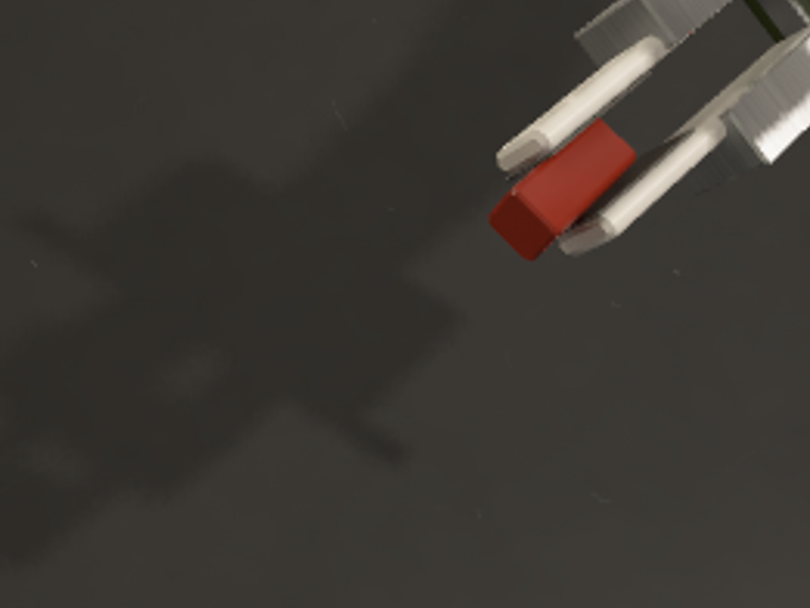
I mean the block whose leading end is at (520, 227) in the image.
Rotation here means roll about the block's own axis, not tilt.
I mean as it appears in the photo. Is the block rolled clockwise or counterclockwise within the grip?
Counterclockwise

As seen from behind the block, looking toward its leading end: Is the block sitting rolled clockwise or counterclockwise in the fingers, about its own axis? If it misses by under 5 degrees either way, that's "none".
Clockwise

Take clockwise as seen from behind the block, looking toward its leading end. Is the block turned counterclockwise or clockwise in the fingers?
Clockwise
